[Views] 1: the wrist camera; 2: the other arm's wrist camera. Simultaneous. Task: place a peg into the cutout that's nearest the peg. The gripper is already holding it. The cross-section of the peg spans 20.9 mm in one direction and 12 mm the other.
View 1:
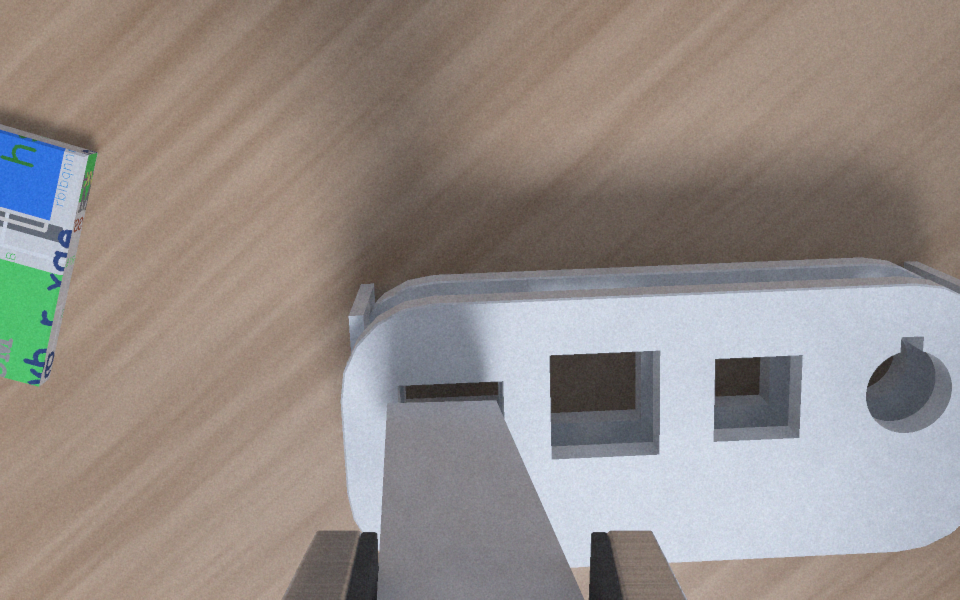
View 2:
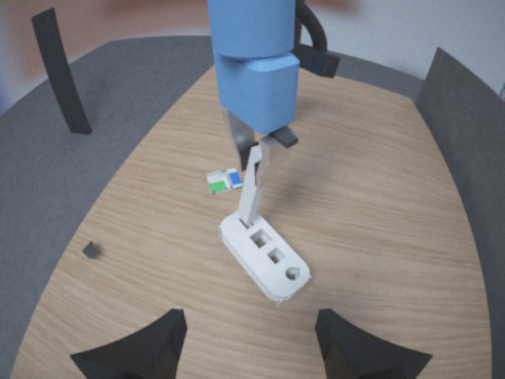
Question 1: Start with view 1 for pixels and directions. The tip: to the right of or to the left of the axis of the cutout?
left

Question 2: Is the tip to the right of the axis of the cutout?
no

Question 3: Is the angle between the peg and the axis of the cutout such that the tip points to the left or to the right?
left

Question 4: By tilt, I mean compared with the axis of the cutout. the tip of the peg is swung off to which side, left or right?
left

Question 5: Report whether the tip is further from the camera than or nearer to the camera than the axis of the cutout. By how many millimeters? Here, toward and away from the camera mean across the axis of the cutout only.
1 mm further

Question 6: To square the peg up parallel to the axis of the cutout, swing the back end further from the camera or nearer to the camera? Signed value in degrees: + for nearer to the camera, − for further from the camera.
-7

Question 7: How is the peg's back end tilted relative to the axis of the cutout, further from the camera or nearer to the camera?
nearer

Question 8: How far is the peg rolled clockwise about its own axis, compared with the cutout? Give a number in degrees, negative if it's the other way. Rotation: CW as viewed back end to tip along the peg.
2

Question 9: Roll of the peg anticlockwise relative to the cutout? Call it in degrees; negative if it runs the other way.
-2
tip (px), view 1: (442, 432)
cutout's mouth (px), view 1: (451, 412)
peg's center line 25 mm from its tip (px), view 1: (448, 469)
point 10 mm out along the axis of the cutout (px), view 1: (451, 430)
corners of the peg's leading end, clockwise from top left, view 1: (387, 403), (496, 400), (496, 460), (388, 464)
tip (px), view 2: (245, 217)
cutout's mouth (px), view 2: (246, 222)
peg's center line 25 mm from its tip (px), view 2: (248, 205)
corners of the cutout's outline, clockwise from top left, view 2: (238, 218), (245, 214), (254, 225), (247, 229)
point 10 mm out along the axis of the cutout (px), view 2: (246, 217)
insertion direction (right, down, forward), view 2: [-0.05, 0.65, 0.76]
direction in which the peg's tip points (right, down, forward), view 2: [-0.17, 0.66, 0.73]
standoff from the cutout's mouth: 10 mm
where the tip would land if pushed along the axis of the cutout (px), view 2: (245, 221)
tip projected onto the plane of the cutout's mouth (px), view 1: (442, 415)

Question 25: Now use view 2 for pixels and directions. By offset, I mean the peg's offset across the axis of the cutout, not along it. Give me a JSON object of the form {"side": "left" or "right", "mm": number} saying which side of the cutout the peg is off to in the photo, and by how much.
{"side": "left", "mm": 2}

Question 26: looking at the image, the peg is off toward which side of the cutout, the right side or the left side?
the left side
